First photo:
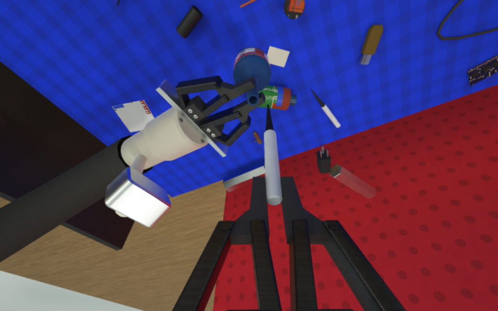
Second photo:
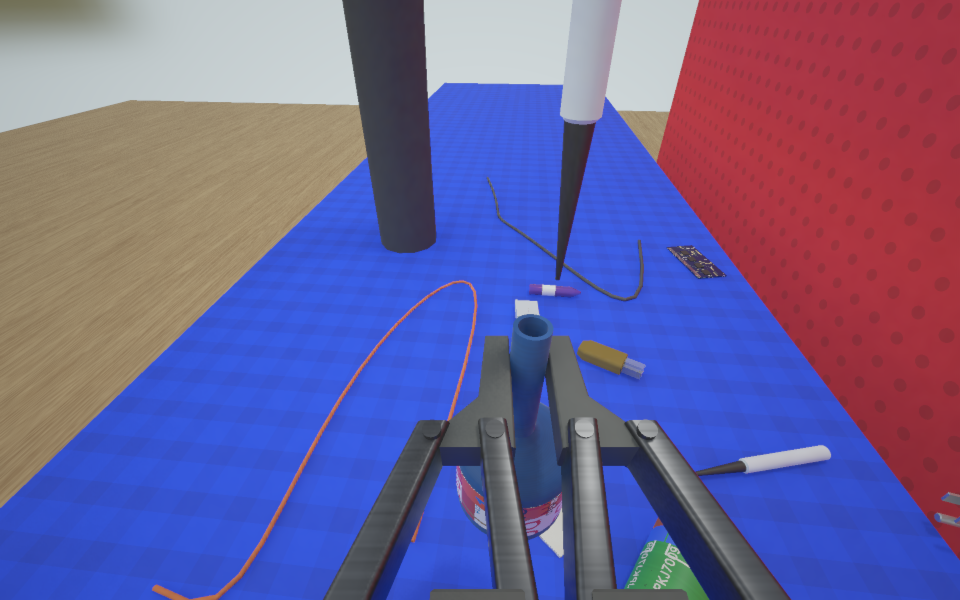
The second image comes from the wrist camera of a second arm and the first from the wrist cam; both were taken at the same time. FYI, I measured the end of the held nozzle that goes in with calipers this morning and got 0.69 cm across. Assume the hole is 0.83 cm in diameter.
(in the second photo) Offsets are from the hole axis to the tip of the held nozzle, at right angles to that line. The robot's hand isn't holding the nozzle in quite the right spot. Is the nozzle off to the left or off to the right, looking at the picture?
It's off to the right.
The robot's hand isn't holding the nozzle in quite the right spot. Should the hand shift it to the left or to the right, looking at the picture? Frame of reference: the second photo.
It should shift it to the left.
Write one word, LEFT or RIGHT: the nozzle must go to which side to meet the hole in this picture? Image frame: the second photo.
LEFT
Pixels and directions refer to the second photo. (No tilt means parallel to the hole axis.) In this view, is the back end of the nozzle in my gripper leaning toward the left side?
Yes
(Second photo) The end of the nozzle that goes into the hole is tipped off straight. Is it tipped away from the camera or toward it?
away
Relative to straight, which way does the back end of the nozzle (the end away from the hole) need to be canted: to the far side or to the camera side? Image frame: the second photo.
Far side
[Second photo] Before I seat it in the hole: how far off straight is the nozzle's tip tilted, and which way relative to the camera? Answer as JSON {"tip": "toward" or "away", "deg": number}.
{"tip": "away", "deg": 2}
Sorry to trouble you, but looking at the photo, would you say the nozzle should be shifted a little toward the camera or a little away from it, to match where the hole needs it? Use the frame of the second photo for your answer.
toward
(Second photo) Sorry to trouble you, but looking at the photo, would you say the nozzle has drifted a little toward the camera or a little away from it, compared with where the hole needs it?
away
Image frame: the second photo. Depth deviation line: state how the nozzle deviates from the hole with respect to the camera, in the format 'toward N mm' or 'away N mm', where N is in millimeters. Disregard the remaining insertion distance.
away 12.3 mm
